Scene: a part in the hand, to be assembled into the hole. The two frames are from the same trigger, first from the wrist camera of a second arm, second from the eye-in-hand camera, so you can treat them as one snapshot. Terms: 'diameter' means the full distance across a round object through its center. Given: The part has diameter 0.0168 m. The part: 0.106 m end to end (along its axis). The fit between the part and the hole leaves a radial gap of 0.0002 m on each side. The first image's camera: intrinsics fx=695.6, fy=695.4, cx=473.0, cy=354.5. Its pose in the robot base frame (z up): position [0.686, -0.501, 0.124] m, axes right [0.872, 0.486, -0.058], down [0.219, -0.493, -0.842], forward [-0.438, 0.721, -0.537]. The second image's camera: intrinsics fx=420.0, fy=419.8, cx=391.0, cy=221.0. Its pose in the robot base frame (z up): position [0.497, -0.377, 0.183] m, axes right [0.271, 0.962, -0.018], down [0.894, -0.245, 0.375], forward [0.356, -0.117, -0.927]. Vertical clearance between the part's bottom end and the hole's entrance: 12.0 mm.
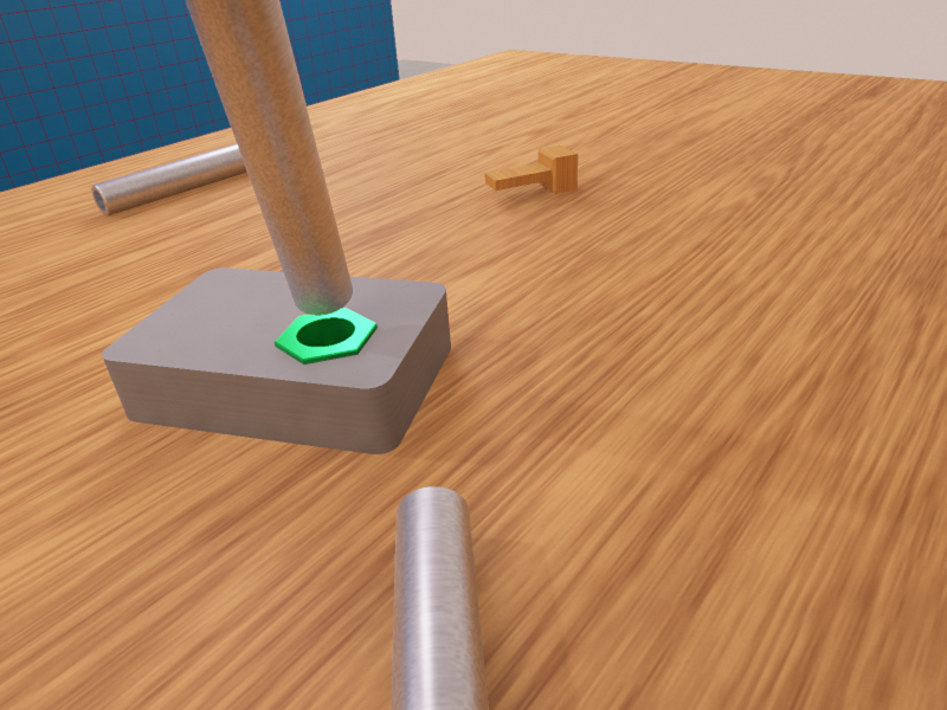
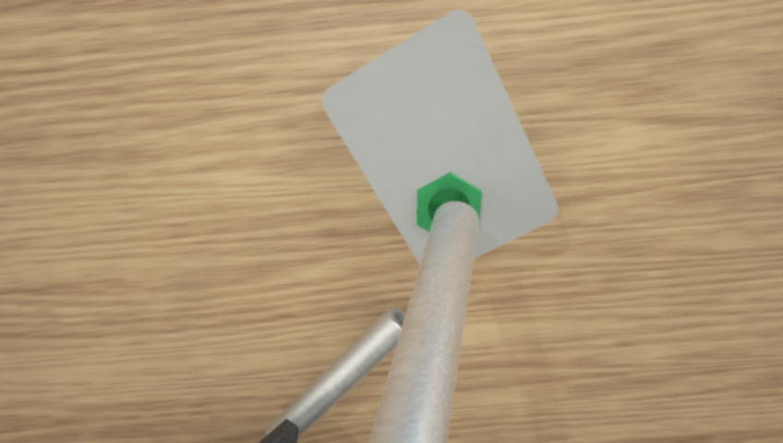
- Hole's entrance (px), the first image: (325, 331)
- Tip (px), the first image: (323, 293)
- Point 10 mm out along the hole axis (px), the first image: (319, 301)
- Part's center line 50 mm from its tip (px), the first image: (276, 141)
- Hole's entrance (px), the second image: (449, 208)
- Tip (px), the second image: (456, 220)
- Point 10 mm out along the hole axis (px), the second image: (451, 217)
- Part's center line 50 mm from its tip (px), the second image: (434, 322)
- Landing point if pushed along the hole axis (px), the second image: (452, 209)
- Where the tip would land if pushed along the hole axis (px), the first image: (330, 329)
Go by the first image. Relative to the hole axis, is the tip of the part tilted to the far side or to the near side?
Far side
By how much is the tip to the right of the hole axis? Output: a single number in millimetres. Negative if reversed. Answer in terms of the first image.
+1.3
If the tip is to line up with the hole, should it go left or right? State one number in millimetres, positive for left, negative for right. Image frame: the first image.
+1.3
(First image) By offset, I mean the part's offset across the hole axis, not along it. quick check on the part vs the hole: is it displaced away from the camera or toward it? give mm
away from the camera, 0.7 mm
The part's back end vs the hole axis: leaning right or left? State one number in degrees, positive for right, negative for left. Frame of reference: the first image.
-4
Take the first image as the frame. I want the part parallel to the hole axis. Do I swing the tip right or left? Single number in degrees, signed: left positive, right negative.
+4
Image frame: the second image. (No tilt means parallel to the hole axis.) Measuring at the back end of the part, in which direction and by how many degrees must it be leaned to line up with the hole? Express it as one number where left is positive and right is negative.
-17°
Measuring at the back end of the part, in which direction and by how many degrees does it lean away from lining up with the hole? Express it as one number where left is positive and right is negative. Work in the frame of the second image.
+17°
